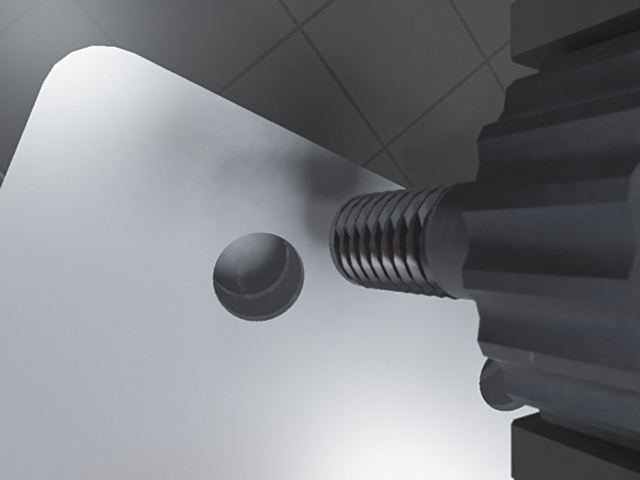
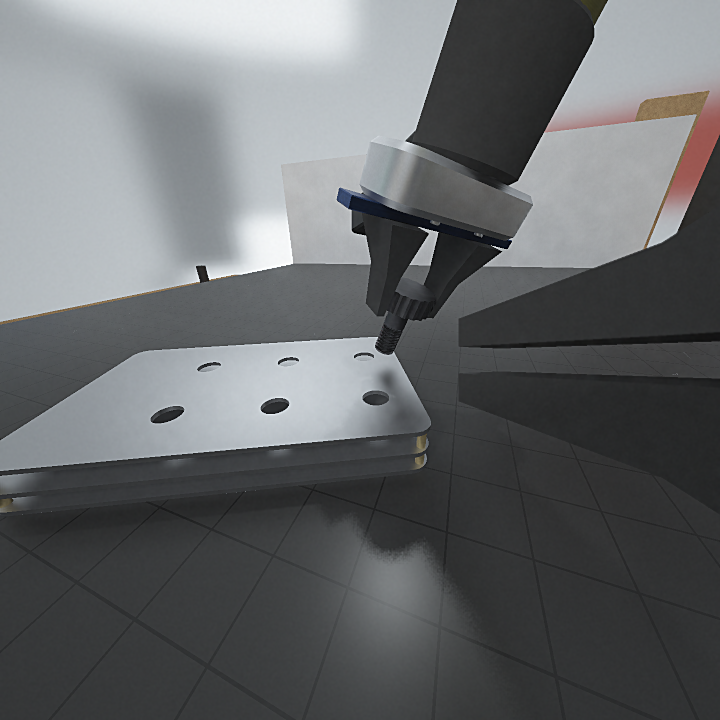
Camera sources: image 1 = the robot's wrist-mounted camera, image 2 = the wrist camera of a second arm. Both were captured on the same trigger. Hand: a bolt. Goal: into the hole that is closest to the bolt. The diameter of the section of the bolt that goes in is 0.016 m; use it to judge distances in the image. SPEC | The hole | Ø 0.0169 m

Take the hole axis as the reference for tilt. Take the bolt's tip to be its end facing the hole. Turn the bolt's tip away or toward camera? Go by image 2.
toward

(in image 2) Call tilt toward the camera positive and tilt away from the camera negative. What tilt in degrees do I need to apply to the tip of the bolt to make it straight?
+10°

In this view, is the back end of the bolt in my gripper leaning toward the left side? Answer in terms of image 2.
No

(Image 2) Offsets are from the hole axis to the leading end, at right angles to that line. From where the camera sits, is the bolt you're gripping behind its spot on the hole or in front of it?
In front

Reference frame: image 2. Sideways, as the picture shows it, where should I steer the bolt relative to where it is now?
Further left
